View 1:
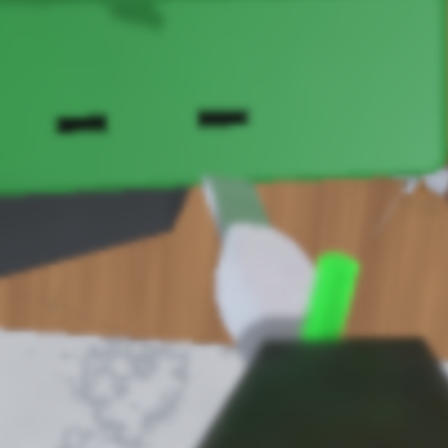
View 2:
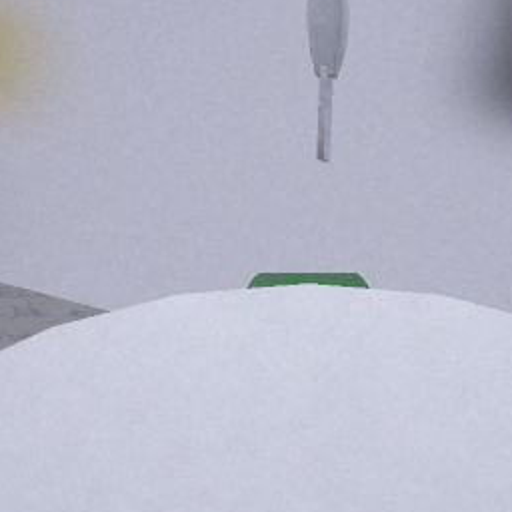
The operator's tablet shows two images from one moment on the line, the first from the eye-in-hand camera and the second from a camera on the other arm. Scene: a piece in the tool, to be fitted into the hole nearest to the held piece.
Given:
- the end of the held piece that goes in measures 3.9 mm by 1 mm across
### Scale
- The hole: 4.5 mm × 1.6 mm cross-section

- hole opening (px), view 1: (222, 118)
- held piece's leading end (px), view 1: (227, 183)
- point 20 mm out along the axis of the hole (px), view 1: (229, 197)
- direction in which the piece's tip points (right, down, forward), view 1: [-0.19, -0.48, 0.85]
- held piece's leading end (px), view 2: (323, 160)
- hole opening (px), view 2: (325, 286)
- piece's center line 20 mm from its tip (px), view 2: (328, 19)
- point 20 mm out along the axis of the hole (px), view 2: (325, 143)
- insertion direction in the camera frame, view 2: [0.00, 1.00, 0.04]
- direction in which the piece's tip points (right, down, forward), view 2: [-0.03, 1.00, -0.06]
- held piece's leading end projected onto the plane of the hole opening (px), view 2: (323, 286)
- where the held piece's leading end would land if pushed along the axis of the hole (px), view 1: (221, 114)

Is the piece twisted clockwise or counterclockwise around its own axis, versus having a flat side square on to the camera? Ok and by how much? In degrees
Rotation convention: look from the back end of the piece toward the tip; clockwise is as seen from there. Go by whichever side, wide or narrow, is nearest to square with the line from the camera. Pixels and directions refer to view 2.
Unclear from this view: probably between 32° clockwise and 2° counterclockwise. I'd look again from closer, or from another side.

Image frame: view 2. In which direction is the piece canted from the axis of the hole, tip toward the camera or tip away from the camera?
toward

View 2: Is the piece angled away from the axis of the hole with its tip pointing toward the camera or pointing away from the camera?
toward

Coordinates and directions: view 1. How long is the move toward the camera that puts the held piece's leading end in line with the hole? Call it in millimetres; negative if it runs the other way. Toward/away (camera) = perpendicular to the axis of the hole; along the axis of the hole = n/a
0
